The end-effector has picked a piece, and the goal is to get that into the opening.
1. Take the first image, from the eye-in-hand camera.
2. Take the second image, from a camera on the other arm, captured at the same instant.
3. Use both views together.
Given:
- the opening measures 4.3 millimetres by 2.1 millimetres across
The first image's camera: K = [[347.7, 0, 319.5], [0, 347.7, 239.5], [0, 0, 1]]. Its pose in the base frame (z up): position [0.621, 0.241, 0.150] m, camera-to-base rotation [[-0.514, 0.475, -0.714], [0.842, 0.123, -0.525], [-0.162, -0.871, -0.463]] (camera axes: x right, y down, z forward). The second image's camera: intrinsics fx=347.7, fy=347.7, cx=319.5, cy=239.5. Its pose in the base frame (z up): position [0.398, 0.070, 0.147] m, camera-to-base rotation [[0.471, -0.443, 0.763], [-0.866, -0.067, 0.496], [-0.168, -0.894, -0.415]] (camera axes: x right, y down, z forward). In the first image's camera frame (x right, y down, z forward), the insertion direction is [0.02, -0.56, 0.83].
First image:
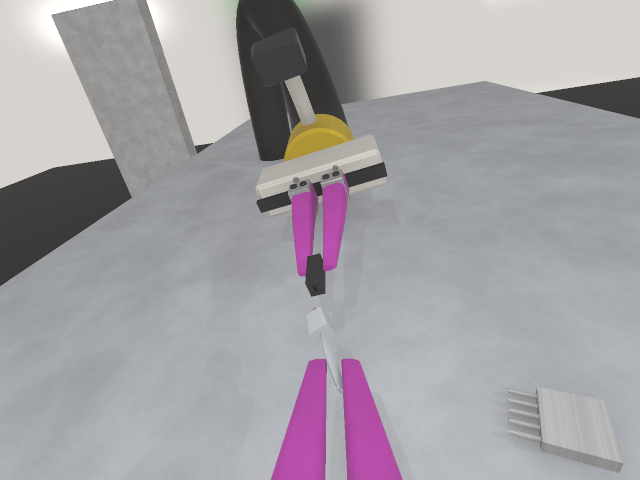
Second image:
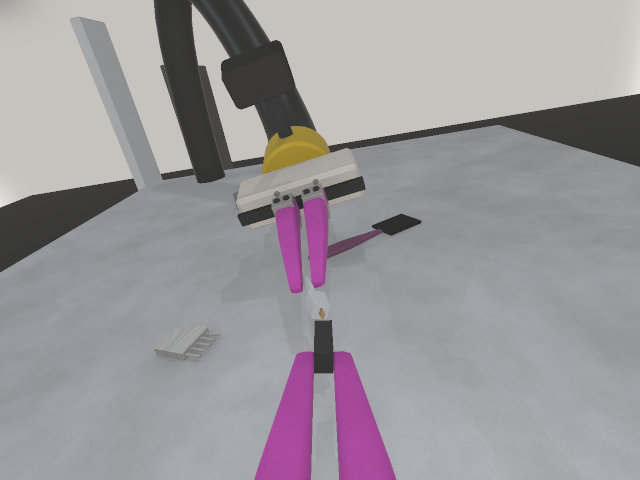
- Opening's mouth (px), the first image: (315, 289)
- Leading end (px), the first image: (315, 309)
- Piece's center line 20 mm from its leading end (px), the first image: (324, 338)
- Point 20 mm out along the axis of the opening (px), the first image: (314, 317)
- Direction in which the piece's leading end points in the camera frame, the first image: [-0.22, -0.48, 0.85]
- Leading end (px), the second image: (323, 316)
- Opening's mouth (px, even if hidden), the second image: (323, 329)
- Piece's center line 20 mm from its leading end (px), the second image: (314, 297)
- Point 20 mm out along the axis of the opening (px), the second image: (323, 307)
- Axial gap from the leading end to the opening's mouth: 14 mm
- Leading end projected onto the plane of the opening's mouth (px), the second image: (323, 331)
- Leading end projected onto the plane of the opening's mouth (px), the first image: (316, 290)
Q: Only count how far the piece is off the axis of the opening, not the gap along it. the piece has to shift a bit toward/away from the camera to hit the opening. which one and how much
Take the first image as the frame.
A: toward, 1 mm
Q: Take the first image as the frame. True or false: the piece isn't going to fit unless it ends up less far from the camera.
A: True
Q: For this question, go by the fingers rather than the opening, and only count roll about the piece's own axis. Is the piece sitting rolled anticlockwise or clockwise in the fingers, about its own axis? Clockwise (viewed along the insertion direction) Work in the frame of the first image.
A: Anticlockwise
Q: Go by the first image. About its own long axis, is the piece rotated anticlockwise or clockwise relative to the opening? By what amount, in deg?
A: Hard to tell from this view: probably between 16° clockwise and 17° anticlockwise. A closer look or another angle would help.
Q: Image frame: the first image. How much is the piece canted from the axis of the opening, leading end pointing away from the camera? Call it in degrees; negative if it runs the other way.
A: +5
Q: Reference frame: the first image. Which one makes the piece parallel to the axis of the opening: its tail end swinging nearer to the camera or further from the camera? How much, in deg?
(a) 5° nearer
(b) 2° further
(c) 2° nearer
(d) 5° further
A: d
